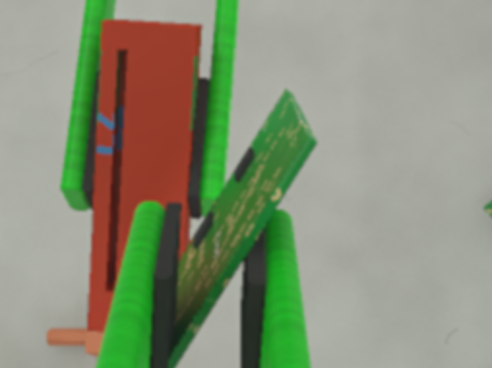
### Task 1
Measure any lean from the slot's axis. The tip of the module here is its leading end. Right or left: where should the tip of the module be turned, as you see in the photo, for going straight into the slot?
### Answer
right

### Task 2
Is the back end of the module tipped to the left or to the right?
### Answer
right

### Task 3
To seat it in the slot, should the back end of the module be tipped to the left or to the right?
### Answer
left

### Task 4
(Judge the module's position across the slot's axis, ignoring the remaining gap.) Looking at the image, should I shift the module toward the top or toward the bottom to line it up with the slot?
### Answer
Shift it toward the top of the image.

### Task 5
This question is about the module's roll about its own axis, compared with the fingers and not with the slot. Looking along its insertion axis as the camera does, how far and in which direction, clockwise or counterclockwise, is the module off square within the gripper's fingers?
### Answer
It's 28° clockwise off square in the fingers.

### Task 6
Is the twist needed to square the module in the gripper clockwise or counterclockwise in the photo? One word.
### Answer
counterclockwise

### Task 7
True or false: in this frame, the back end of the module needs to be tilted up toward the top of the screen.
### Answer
True

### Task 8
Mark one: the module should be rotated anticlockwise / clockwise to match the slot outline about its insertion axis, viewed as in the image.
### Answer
anticlockwise

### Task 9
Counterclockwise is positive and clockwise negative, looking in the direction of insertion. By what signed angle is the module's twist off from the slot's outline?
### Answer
-28°

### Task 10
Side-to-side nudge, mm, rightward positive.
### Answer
-22.1 mm

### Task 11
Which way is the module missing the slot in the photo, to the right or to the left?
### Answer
It's missing it to the right.

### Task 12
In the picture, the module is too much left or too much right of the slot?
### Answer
Too much right
